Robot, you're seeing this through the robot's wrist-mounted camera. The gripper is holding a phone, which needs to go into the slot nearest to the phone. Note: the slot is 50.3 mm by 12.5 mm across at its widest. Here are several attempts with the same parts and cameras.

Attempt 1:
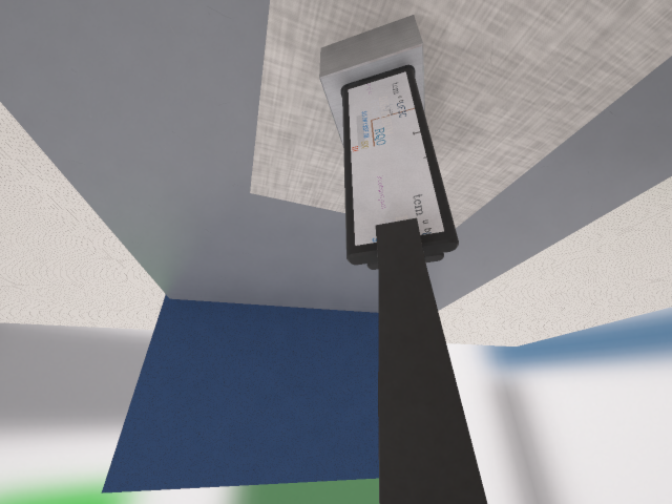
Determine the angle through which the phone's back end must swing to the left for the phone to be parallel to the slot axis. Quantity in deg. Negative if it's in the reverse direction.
0.0
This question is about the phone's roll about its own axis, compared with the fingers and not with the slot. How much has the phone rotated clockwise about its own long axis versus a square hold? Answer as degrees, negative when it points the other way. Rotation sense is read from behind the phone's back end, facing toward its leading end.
0.0
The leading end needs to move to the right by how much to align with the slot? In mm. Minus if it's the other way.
0.0
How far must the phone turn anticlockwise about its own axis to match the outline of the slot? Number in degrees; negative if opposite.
0.0
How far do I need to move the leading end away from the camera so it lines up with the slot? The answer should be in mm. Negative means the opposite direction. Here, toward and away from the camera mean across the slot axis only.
0.0
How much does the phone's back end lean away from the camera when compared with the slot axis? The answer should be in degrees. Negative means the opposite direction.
0.0
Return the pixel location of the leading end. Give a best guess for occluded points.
(377, 84)
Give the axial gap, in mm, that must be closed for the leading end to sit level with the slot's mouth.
0.1 mm

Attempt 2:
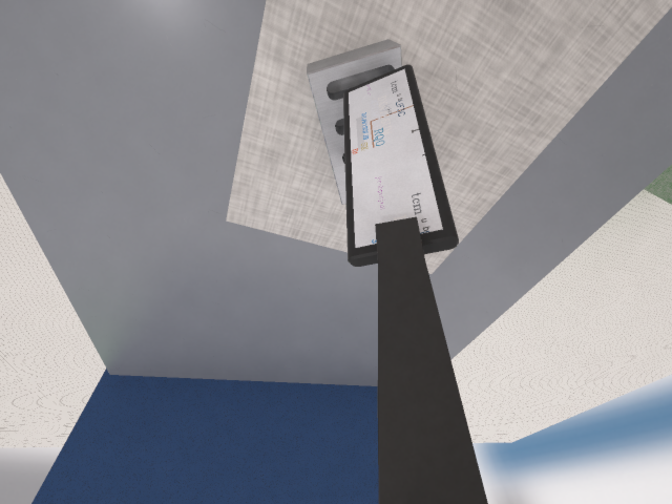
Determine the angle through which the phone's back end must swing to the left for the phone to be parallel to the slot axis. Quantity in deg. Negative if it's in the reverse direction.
-3.8
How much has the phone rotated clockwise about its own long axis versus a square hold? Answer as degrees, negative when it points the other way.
-6.0
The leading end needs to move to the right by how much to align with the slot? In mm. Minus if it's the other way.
-8.6
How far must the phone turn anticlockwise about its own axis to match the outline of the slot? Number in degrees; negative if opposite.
-10.2
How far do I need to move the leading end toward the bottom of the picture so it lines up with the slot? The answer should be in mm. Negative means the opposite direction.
+2.2
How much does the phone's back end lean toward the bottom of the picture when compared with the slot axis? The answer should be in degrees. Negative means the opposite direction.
+17.9
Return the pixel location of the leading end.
(377, 84)
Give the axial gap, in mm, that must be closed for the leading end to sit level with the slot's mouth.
Can't tell exactly when looking along the axis: about 0 to 23 mm. A side view would settle it.
